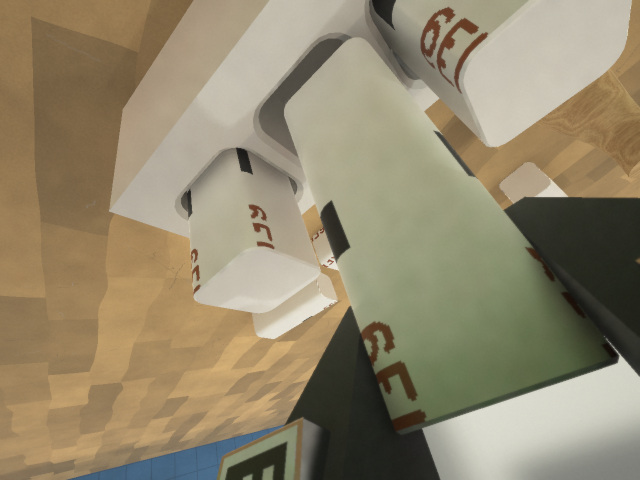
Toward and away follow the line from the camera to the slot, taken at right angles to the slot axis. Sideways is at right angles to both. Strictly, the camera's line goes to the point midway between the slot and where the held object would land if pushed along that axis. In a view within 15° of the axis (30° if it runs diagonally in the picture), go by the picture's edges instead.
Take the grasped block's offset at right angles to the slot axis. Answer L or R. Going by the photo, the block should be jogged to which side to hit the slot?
L

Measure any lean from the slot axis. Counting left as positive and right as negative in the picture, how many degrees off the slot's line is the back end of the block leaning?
2°

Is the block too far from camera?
No

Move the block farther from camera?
Yes
